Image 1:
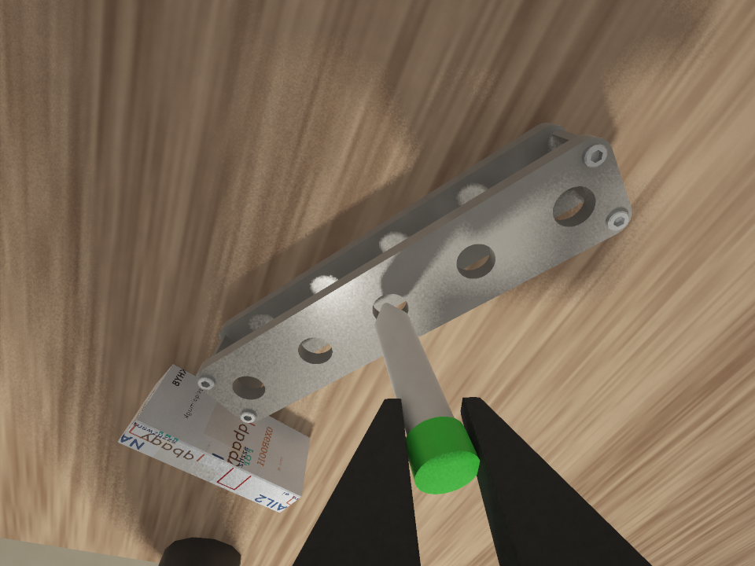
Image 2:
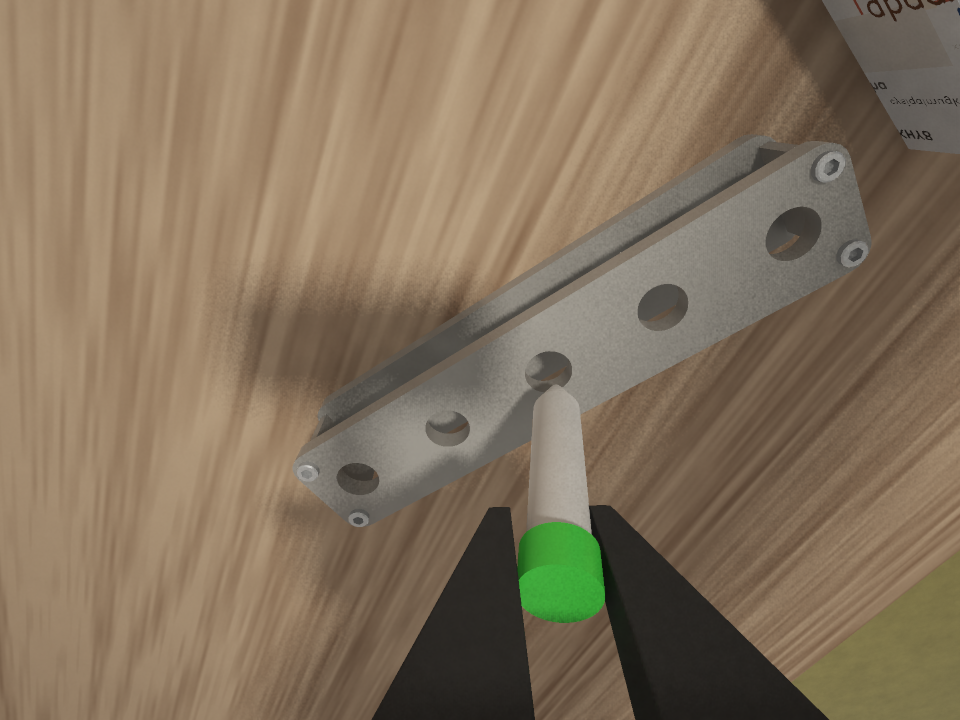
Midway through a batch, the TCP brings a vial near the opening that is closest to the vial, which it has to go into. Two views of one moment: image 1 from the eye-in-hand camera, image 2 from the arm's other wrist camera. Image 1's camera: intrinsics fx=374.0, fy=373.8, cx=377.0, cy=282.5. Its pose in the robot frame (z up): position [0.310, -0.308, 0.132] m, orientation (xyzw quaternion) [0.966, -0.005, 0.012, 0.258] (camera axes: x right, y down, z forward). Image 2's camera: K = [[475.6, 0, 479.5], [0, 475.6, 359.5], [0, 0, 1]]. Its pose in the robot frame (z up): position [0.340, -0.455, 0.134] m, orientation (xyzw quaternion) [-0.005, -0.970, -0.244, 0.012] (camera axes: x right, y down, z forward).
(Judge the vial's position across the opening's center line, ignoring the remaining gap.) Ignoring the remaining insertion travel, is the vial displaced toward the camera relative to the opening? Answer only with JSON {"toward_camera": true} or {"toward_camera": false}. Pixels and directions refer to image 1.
{"toward_camera": true}
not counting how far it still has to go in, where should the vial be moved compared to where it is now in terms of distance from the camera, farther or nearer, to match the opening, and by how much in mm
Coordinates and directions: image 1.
farther, 3.8 mm
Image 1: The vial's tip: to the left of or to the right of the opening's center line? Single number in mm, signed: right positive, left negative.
-1.5
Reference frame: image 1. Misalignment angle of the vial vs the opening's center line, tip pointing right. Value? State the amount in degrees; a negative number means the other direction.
-9
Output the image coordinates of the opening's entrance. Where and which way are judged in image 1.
(390, 309)
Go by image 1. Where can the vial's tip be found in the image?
(385, 306)
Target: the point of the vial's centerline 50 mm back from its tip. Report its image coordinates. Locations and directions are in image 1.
(426, 415)
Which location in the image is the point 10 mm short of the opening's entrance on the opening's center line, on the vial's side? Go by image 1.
(392, 325)
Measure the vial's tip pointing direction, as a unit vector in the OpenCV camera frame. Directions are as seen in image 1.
[-0.18, -0.49, 0.85]
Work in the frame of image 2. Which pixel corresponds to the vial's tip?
(556, 389)
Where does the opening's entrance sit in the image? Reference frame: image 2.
(548, 372)
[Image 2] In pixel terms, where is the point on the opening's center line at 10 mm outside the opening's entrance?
(554, 390)
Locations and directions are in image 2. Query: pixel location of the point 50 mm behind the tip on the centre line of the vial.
(558, 523)
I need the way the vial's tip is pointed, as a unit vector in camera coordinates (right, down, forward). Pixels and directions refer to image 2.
[0.13, -0.47, 0.87]
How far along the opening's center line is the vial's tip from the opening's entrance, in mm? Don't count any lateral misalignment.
3.4 mm
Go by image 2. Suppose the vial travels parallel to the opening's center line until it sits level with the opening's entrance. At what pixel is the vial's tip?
(554, 383)
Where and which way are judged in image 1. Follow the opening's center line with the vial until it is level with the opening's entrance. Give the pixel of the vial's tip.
(385, 301)
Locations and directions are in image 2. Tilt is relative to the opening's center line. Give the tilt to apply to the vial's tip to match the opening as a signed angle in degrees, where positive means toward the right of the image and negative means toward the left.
-8°
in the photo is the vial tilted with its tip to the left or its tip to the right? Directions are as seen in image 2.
right
